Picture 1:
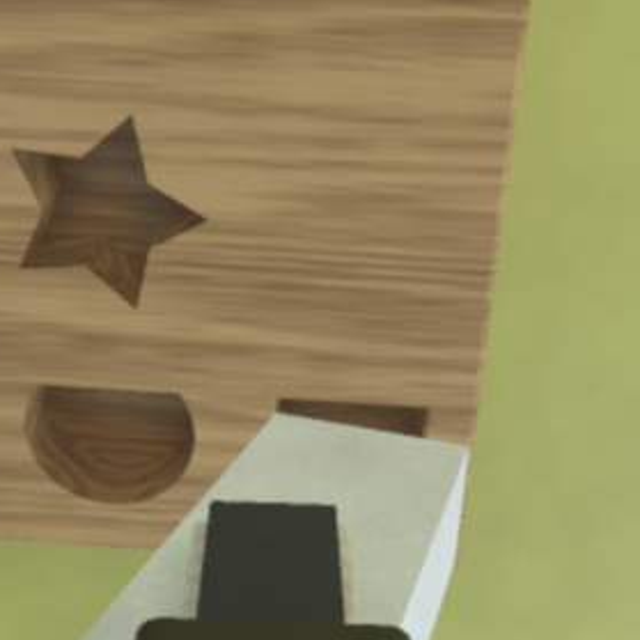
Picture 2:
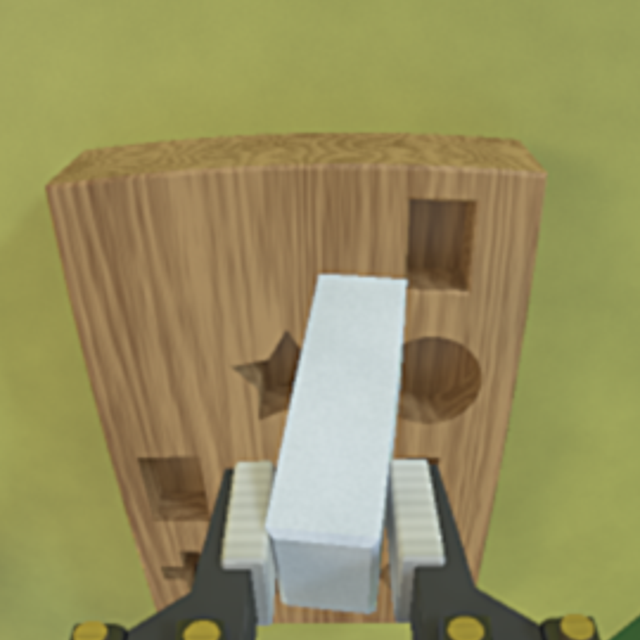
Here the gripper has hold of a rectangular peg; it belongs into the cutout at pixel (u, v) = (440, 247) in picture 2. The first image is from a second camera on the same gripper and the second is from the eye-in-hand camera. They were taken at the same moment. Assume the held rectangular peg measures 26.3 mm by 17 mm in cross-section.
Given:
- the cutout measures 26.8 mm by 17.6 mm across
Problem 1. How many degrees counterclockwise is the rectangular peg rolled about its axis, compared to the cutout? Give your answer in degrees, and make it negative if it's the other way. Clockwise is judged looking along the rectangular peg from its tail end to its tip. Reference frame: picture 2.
0
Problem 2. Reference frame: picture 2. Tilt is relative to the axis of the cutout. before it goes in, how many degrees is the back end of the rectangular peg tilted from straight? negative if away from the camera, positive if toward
-13°
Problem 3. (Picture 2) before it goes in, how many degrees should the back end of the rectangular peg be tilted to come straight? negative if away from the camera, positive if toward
+13°
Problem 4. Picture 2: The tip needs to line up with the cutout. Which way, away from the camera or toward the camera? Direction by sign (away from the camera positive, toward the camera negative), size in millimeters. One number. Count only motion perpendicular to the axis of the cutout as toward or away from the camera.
+6
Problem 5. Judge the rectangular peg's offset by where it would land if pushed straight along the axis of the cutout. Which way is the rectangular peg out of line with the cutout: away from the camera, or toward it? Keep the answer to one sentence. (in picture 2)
It is out of line toward the camera.
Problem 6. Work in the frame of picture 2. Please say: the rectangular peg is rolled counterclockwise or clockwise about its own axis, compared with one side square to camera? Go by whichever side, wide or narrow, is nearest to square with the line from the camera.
counterclockwise
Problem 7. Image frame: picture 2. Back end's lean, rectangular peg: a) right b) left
b
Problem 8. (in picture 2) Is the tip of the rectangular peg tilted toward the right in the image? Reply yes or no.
yes
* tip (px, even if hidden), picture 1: (366, 483)
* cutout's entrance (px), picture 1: (347, 447)
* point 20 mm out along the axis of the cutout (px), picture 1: (346, 509)
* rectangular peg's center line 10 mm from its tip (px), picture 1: (349, 515)
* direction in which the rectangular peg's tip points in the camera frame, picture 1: [0.30, -0.30, 0.91]
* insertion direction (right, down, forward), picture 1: [0.07, -0.43, 0.90]
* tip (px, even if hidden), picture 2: (363, 321)
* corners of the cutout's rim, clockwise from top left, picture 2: (409, 199), (477, 202), (468, 292), (405, 290)
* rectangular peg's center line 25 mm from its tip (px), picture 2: (349, 410)
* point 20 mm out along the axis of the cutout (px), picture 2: (449, 278)
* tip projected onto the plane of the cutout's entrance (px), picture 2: (359, 240)
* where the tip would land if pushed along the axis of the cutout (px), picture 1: (364, 341)
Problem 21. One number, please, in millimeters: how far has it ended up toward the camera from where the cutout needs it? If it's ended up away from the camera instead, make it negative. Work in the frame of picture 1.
+21 mm
